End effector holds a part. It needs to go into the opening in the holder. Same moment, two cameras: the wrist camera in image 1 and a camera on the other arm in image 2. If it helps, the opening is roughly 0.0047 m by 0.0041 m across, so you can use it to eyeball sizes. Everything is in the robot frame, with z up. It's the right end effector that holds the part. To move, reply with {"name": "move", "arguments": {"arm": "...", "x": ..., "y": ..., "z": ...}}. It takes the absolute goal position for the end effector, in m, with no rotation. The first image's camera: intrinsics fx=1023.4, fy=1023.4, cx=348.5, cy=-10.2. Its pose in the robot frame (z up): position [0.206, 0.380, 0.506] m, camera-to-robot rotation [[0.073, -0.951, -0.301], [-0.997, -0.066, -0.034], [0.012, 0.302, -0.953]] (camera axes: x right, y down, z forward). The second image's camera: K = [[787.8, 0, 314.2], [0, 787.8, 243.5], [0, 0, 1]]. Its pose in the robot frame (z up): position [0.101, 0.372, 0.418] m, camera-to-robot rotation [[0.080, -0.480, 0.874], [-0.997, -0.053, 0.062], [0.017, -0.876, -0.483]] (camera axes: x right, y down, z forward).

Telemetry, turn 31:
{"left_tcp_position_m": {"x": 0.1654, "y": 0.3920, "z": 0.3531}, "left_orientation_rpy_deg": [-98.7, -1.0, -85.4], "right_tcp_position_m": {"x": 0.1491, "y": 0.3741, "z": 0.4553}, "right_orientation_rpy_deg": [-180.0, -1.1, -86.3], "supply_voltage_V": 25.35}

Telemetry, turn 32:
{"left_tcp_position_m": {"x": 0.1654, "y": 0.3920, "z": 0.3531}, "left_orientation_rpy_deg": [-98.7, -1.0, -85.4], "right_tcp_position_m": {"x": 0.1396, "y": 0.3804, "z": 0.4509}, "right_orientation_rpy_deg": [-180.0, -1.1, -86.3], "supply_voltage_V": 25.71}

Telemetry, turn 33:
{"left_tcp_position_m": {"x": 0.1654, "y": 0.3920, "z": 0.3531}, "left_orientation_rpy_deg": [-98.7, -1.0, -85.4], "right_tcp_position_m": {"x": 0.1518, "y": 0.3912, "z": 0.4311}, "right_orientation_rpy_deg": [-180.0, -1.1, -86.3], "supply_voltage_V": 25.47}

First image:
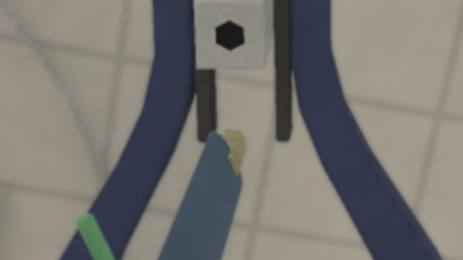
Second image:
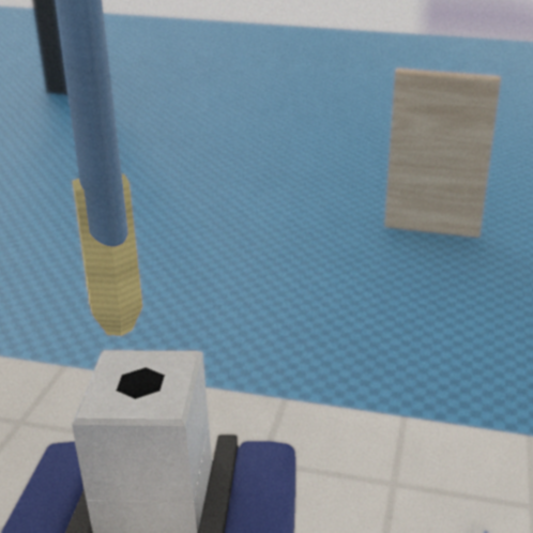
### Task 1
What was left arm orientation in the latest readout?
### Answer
[-98.7, -1.0, -85.4]

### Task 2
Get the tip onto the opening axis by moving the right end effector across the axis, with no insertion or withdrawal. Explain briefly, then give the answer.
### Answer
Now at {"x": 0.1518, "y": 0.3912, "z": 0.4311}
Move by {"x": 0.0094, "y": 0.0024, "z": 0.0000}
x: 0.1518 + 0.0094 = 0.1612
y: 0.3912 + 0.0024 = 0.3936
z: 0.4311 + 0.0000 = 0.4311
Answer: {"name": "move", "arguments": {"arm": "right", "x": 0.1612, "y": 0.3936, "z": 0.4311}}

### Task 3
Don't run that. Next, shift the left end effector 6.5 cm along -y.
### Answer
{"name": "move", "arguments": {"arm": "left", "x": 0.1654, "y": 0.3270, "z": 0.3531}}
